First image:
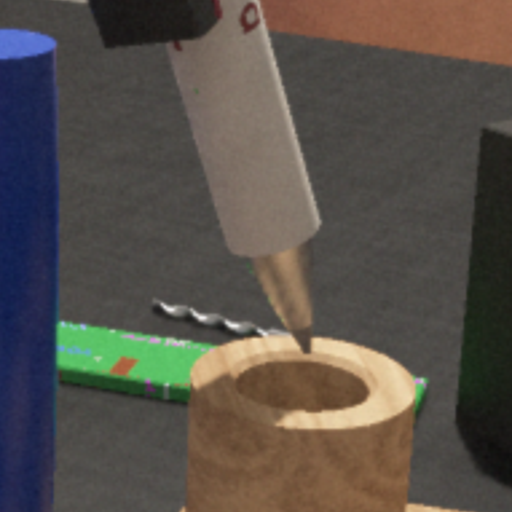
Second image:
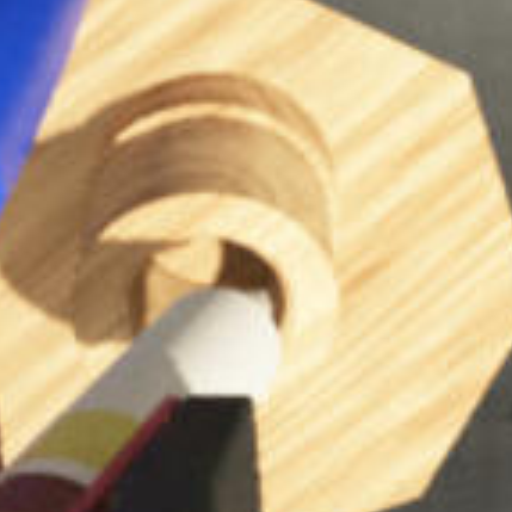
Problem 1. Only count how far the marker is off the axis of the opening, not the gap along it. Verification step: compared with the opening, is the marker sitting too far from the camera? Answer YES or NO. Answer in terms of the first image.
YES
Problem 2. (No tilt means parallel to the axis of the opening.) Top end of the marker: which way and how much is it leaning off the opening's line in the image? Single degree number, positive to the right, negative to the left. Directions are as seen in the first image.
-17.1°
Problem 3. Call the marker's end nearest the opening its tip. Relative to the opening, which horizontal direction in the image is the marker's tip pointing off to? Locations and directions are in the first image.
Right
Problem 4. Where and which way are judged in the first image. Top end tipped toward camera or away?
toward
